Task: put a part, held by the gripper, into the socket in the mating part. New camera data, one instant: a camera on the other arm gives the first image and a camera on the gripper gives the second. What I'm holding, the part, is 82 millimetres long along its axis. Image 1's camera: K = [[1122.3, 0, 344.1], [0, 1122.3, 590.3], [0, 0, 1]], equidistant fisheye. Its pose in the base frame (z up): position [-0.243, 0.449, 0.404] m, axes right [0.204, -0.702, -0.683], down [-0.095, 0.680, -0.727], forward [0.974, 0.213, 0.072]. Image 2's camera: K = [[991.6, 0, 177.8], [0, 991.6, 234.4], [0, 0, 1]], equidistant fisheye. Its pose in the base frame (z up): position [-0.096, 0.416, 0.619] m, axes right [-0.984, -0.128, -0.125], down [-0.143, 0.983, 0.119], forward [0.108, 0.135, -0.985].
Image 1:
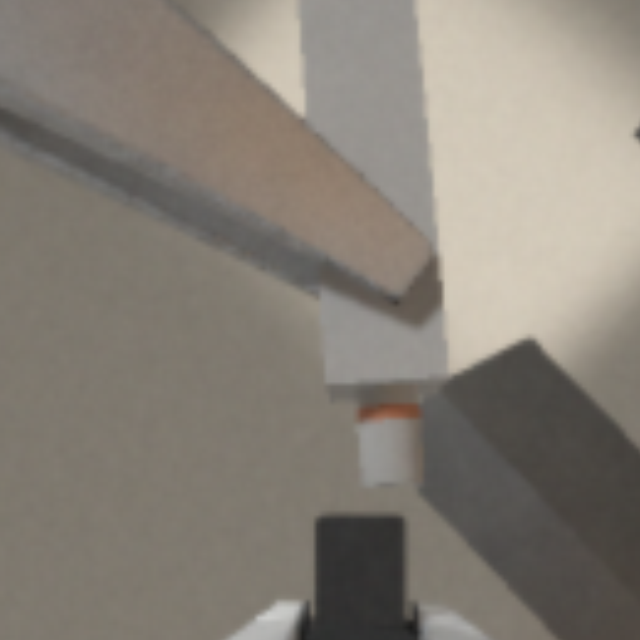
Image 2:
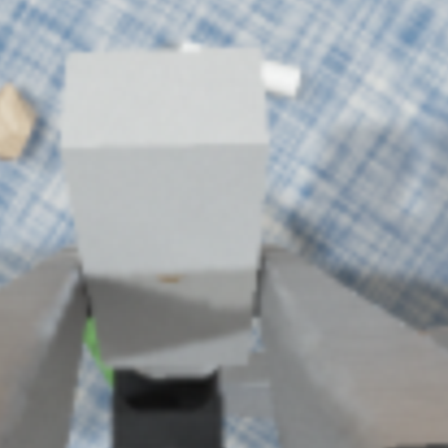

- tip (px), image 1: [392, 485]
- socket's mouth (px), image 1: [360, 515]
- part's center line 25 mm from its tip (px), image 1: [380, 320]
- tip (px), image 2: [176, 357]
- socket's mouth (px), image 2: [166, 388]
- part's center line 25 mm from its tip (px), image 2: [173, 298]
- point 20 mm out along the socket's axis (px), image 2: [165, 339]
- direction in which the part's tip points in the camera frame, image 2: [0.02, 0.54, 0.84]
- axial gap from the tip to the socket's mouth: 4.6 mm
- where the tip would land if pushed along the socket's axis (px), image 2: [176, 368]
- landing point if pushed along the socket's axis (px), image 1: [392, 516]
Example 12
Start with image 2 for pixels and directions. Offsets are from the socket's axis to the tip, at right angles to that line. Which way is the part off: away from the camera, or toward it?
away
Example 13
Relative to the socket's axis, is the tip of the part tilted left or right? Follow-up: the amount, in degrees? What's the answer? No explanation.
1° right
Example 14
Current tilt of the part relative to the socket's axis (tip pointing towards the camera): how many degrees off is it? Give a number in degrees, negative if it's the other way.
-4
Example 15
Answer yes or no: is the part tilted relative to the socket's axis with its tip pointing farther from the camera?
yes
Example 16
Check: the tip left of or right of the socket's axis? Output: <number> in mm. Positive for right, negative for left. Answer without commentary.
2.0
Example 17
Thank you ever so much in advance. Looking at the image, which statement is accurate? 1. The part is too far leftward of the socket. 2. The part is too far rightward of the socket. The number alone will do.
2
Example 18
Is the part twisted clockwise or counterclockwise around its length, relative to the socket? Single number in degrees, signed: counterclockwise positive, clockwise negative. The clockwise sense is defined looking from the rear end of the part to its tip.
0
